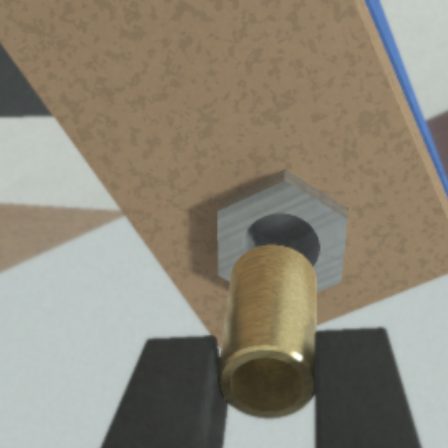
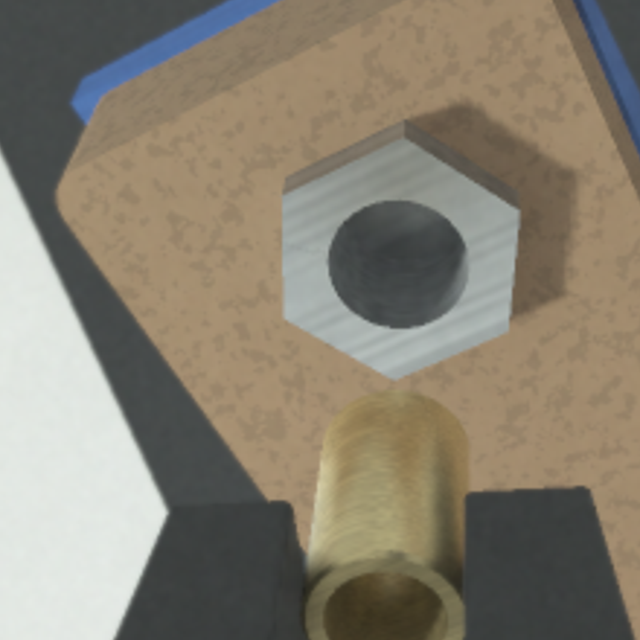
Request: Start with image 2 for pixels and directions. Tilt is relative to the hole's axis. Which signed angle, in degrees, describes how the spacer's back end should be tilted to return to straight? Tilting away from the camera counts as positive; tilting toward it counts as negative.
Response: +2°
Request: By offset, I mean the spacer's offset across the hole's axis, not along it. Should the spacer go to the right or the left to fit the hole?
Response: It should go to the left.
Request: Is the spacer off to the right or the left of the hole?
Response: It's off to the right.
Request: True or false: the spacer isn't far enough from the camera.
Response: False
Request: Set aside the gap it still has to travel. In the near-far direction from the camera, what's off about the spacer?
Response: It's too far from the camera.
